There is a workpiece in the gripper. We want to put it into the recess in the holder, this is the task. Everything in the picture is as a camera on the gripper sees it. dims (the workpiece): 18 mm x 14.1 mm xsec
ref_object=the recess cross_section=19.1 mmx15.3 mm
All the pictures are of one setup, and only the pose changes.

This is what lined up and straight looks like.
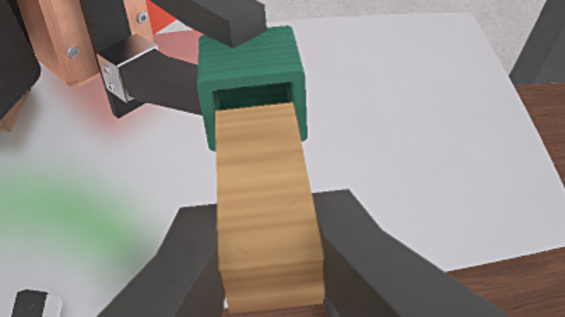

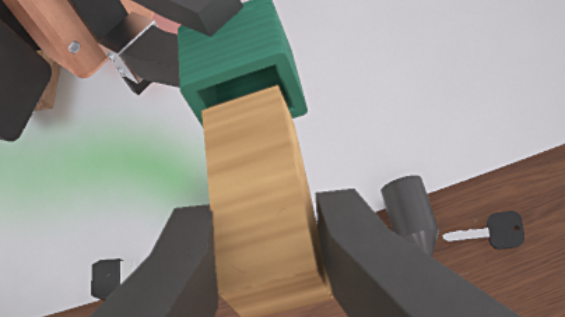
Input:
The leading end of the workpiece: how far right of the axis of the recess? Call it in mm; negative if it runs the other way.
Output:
0
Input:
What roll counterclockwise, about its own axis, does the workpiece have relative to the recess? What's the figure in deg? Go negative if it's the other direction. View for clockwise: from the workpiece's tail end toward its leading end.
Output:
0
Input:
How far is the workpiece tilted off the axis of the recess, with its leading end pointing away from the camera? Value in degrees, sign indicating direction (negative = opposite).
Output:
0
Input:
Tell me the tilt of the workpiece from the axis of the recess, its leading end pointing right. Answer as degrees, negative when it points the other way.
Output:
0
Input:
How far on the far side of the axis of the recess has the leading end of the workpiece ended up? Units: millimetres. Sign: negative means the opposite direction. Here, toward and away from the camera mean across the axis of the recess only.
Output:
0
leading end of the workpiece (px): [249, 117]
